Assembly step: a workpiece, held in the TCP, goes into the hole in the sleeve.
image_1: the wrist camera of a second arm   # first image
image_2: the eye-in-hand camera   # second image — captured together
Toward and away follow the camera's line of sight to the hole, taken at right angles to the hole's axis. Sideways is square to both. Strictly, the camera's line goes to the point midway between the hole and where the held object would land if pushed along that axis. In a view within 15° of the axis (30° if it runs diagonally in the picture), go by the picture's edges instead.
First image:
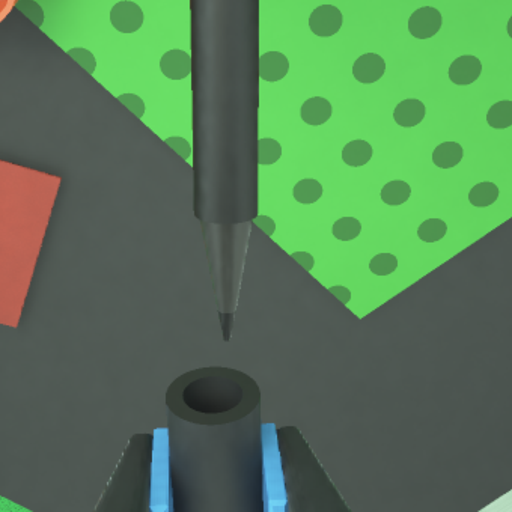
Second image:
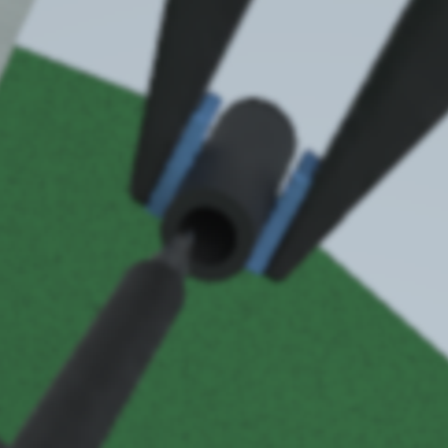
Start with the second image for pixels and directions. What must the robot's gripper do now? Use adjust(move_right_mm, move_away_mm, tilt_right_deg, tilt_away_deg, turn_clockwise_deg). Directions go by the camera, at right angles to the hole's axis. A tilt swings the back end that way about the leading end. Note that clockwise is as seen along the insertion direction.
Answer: adjust(2.1, 4.0, 2, -3, 0)
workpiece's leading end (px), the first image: (226, 339)
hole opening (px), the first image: (212, 394)
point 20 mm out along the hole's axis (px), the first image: (205, 258)
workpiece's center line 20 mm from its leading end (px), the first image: (225, 186)
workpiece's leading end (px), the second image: (189, 233)
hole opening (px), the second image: (207, 236)
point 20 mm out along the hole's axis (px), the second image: (175, 298)
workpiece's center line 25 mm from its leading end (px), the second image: (134, 321)
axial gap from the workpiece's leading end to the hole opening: 10.6 mm
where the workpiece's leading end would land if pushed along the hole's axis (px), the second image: (206, 202)
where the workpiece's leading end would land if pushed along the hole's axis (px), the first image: (230, 412)
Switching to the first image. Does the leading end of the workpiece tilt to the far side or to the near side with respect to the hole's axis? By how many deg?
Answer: 3 degrees to the near side
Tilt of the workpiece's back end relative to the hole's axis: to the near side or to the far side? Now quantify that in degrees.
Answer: 3 degrees to the far side
